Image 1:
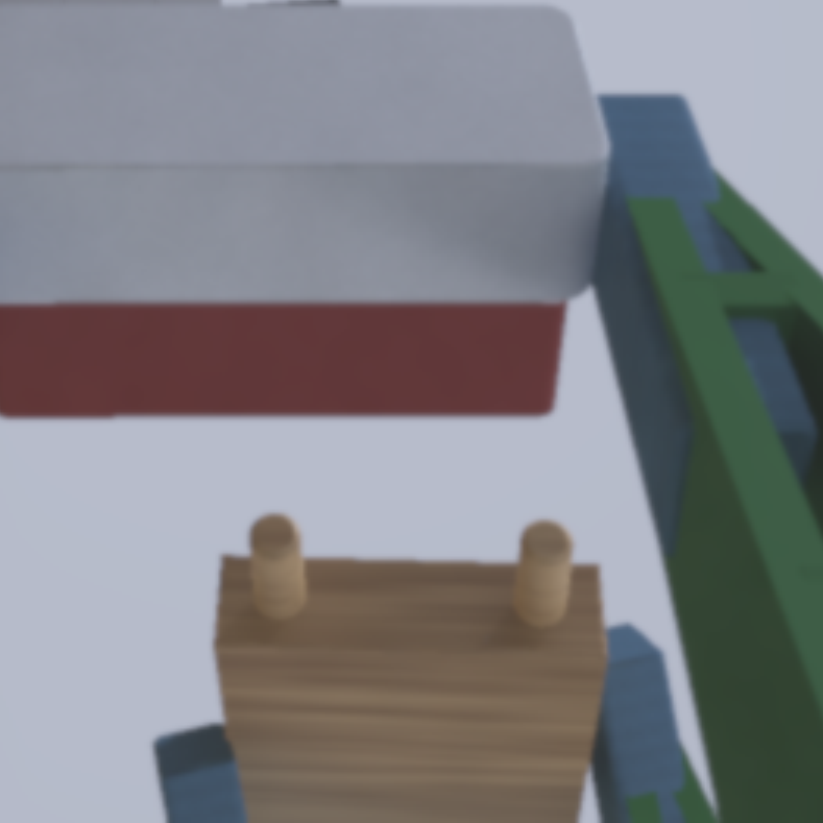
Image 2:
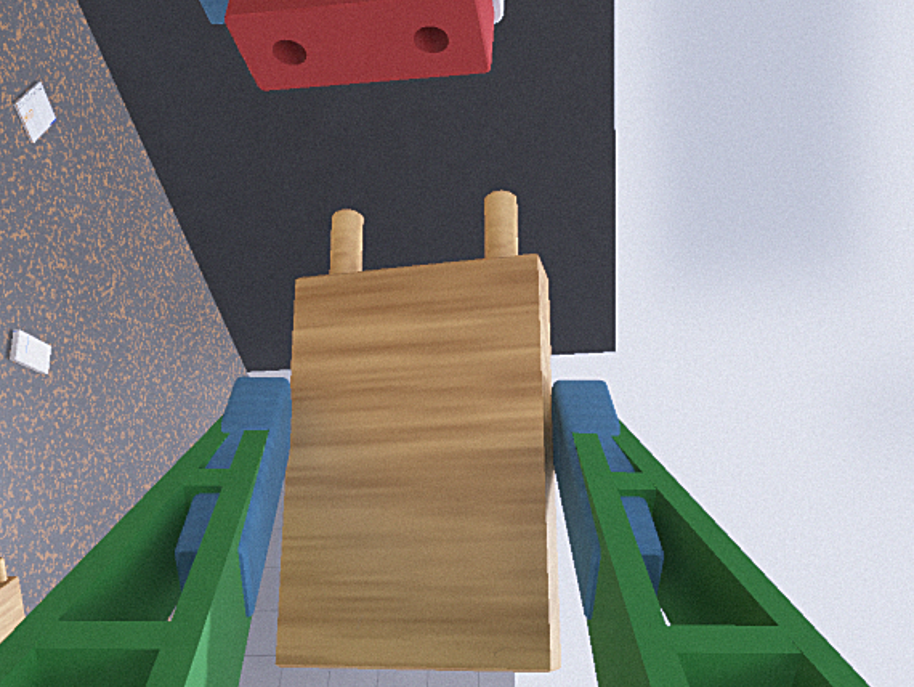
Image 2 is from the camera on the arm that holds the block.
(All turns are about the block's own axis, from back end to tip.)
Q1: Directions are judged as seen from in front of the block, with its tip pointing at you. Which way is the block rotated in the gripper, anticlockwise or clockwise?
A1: Clockwise
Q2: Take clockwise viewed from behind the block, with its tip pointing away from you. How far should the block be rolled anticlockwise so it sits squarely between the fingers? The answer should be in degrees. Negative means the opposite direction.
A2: -16
